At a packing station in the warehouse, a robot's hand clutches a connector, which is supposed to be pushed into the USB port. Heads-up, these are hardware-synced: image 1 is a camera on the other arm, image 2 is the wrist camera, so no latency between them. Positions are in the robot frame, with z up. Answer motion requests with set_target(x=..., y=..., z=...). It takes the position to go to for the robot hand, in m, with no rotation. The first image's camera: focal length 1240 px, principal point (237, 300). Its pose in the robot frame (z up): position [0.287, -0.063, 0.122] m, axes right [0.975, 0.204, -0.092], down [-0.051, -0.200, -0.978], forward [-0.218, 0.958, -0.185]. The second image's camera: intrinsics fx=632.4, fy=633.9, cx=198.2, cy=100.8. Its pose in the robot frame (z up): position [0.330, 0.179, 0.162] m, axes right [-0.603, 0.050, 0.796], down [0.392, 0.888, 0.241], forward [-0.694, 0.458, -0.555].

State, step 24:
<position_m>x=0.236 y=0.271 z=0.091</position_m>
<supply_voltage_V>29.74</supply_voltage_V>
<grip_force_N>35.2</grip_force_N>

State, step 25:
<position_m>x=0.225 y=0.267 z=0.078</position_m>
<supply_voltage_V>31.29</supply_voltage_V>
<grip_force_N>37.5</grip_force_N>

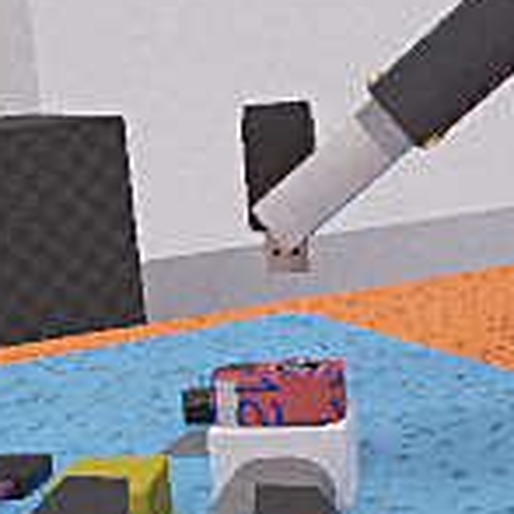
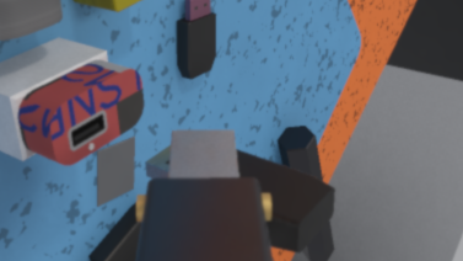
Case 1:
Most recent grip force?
37.5 N
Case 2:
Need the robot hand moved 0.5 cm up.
set_target(x=0.225, y=0.267, z=0.083)
